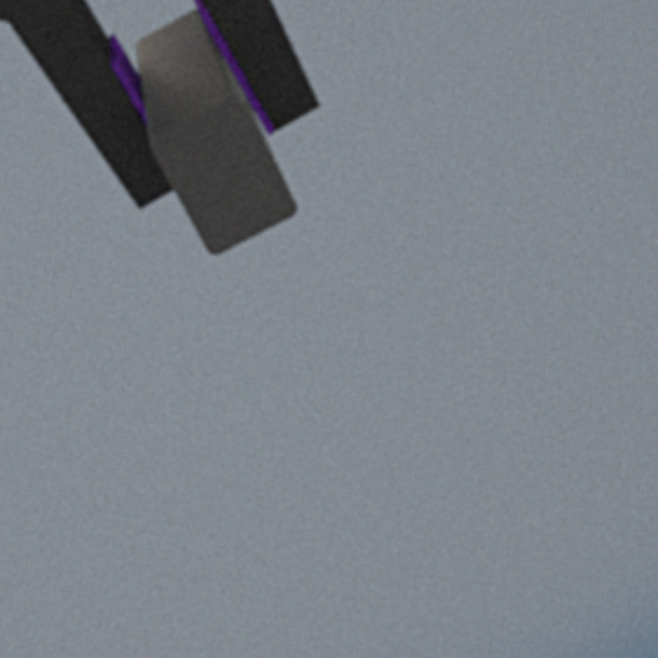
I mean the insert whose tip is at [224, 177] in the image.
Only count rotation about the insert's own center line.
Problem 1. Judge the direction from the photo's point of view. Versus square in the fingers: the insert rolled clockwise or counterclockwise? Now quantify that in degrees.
2° clockwise
